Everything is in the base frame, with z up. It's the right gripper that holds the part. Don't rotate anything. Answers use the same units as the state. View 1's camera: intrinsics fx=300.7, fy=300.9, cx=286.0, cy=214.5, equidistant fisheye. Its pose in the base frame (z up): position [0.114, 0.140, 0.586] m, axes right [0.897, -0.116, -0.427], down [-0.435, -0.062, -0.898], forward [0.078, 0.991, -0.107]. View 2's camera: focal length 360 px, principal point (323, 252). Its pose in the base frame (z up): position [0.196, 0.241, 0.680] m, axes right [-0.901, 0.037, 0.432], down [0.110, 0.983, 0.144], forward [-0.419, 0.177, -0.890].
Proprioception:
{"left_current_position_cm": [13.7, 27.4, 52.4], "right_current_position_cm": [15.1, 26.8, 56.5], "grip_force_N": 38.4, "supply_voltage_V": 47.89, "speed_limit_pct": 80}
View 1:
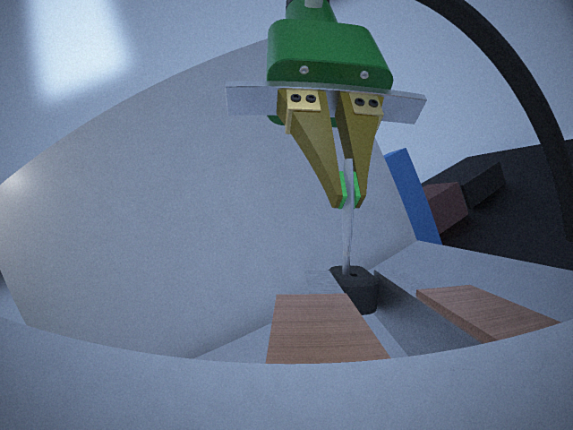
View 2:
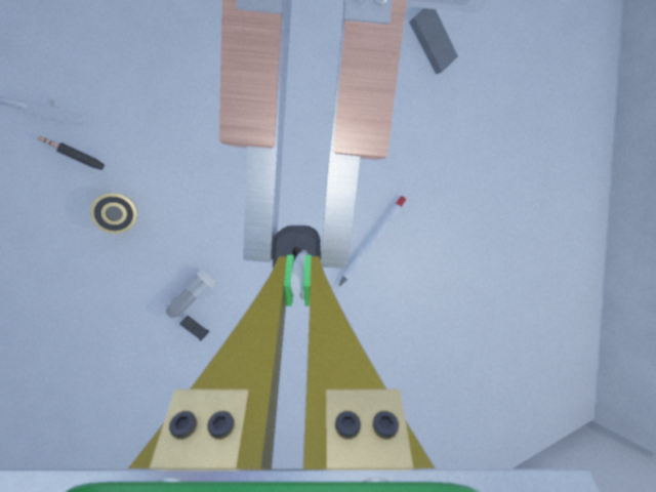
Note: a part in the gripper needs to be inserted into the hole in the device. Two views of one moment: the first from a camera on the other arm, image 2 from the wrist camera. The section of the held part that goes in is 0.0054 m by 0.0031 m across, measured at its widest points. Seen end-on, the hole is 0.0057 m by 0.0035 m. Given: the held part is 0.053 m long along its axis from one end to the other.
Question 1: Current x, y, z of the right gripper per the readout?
[15.1, 26.8, 56.5]
